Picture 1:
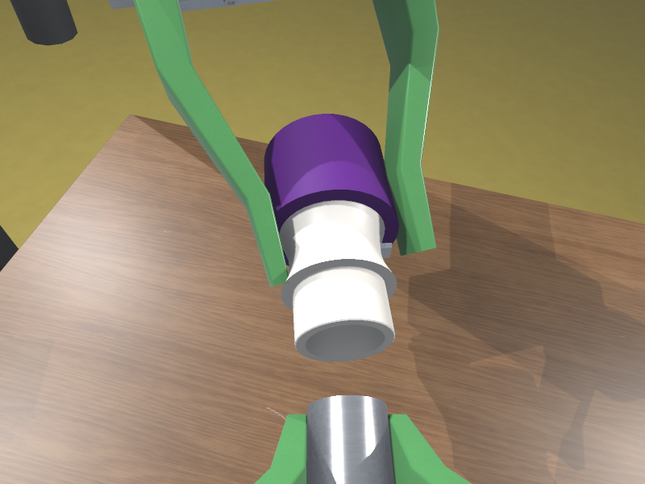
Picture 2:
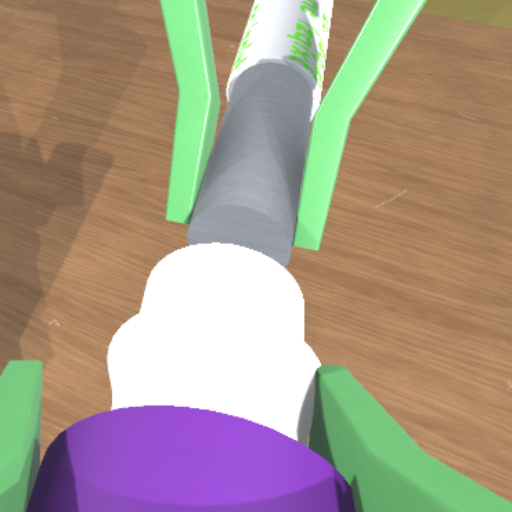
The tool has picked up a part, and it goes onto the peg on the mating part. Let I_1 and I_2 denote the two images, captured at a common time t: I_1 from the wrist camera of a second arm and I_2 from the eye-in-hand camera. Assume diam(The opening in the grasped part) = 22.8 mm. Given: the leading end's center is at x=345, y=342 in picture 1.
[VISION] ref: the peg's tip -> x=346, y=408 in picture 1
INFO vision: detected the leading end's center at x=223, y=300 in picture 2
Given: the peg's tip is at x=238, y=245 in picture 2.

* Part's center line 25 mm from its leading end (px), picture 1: x=336, y=269
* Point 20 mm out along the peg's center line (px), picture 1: x=343, y=338
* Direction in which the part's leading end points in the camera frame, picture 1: [0.08, 0.80, -0.60]
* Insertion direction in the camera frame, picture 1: [0.01, 0.79, -0.61]
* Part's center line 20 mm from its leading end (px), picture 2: x=211, y=395
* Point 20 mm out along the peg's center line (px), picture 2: x=220, y=321
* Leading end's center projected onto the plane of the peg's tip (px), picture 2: x=239, y=235
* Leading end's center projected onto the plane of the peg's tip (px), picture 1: x=347, y=405
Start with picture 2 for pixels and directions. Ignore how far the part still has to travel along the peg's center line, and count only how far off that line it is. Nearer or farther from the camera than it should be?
nearer
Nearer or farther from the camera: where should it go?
farther
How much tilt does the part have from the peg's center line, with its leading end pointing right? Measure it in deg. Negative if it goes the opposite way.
-4
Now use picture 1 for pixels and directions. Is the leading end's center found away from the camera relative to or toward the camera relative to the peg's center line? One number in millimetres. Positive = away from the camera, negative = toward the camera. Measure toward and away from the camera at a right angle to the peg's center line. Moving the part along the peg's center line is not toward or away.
-3
